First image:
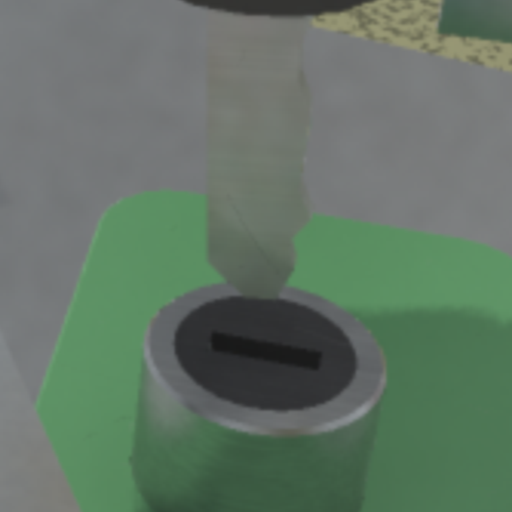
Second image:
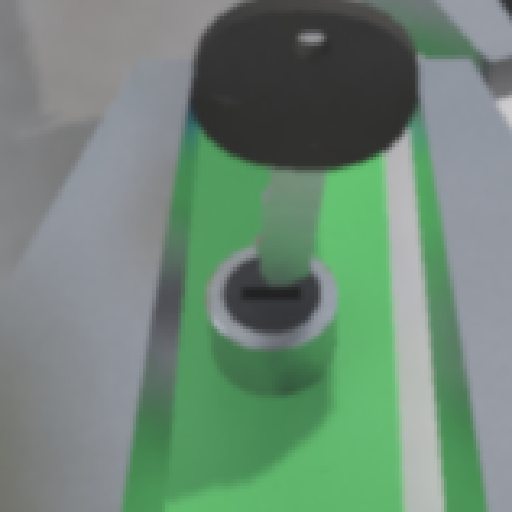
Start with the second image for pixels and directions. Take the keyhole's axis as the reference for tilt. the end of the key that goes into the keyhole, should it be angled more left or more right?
right

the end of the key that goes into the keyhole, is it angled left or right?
left

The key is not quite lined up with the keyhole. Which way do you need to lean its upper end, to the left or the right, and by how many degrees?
To the left, 6°

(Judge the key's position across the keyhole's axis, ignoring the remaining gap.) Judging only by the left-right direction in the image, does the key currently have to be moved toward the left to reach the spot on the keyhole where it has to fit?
Yes

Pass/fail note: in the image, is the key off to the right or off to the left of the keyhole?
Off to the right

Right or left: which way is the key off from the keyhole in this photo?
It's off to the right.

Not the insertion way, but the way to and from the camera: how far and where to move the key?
1 mm farther from the camera

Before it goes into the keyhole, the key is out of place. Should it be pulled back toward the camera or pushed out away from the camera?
Pushed out

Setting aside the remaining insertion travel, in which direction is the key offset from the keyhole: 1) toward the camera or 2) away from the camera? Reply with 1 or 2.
1

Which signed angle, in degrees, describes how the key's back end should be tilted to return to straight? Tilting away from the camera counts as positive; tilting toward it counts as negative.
+2°

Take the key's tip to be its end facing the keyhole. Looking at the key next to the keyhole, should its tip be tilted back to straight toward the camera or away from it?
Its tip should be tilted back toward the camera.
